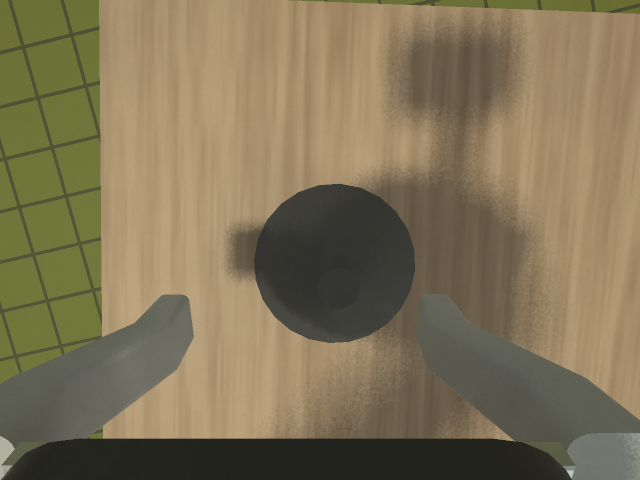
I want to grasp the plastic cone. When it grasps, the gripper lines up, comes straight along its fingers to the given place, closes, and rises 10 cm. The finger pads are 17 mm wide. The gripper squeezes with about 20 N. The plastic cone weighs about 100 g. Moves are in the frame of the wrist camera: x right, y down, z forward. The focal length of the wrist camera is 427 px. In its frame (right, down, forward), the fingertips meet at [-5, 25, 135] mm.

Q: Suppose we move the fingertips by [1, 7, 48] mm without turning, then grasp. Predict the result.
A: It slips out of the fingers as they lift.

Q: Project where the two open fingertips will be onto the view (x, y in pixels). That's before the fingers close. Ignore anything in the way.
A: [228, 314] and [394, 314]
